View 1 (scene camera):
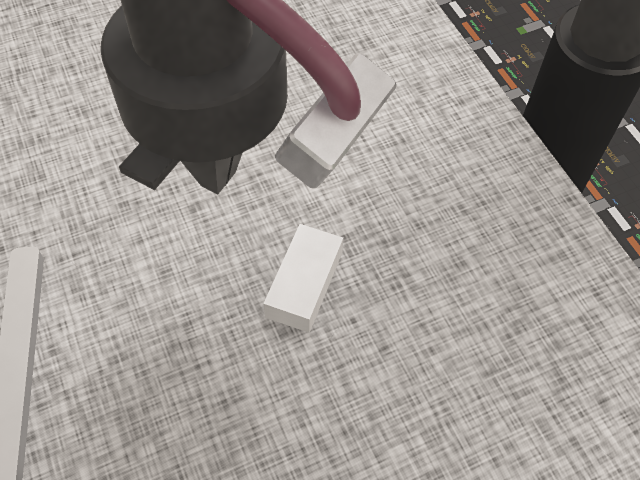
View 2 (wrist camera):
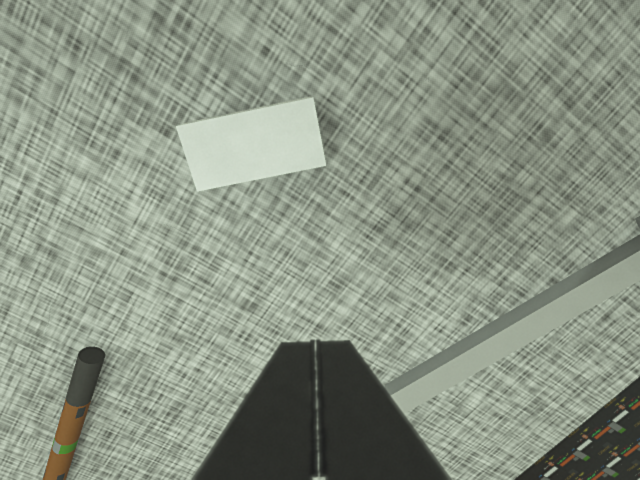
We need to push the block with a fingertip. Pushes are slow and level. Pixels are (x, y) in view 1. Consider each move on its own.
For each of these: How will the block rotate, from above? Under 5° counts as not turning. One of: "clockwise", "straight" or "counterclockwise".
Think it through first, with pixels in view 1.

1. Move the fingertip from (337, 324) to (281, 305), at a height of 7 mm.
Center of mass: (304, 277)
Looking along the push, its line passes 24 mm left of the center of mass.
Pushing on the left turns it clockwise.
Answer: clockwise

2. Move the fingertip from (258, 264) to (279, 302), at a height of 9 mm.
Center of mass: (304, 277)
Looking along the push, its line passes 25 mm right of the center of mass.
Pushing on the right turns it counterclockwise.
Answer: counterclockwise

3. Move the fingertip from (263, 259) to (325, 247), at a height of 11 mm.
Center of mass: (304, 277)
Looking along the push, its line passes 21 mm left of the center of mass.
Pushing on the left turns it clockwise.
Answer: clockwise

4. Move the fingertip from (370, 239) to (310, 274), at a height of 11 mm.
Center of mass: (304, 277)
The line of the push goes through the center of mass.
The fingertip meets that side 54° from head-on, so it slides along it, and the force ends up right of the center of mass.
That turns it counterclockwise.
Answer: counterclockwise

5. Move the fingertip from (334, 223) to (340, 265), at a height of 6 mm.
Center of mass: (304, 277)
Looking along the push, its line passes 28 mm left of the center of mass.
Pushing on the left turns it clockwise.
Answer: clockwise
